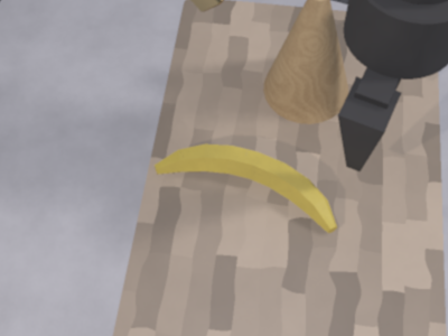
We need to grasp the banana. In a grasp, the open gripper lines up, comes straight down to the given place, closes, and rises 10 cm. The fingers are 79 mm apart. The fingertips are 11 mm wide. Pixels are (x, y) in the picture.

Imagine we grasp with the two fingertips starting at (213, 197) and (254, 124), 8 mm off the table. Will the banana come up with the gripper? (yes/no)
yes
